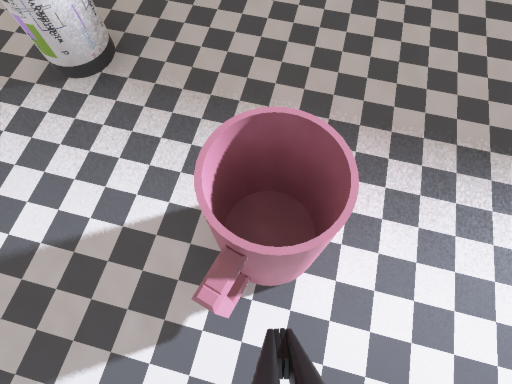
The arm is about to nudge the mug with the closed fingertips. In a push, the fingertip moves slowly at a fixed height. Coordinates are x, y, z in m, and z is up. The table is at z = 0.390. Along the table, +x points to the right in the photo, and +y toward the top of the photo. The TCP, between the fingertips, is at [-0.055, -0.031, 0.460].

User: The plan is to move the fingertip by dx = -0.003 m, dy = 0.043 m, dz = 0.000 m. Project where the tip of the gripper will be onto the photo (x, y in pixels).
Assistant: [270, 247]

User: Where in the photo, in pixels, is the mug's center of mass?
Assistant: [266, 223]

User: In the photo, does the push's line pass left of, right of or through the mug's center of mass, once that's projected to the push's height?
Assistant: Through it

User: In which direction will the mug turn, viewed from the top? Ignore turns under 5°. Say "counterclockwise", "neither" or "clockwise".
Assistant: neither

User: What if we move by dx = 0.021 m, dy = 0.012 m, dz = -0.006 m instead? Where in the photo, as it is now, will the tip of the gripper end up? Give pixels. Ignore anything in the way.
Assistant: [319, 310]

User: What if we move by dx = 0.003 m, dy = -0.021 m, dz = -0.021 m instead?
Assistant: [284, 380]

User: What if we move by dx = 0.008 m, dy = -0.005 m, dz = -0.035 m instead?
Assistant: [289, 345]
